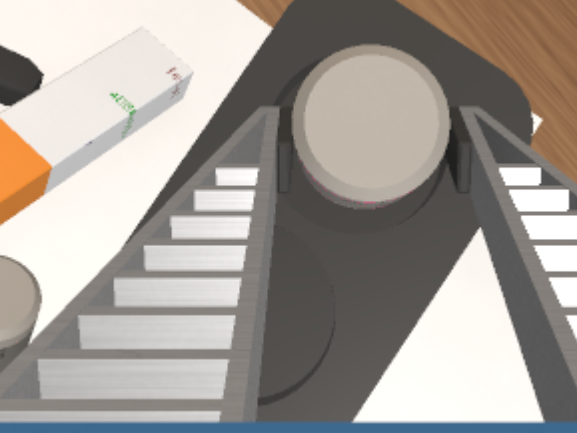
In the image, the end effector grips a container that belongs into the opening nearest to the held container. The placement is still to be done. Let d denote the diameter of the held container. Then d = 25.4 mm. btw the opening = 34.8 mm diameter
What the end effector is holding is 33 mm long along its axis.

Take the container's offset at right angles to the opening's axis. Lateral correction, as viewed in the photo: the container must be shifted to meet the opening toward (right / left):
Left
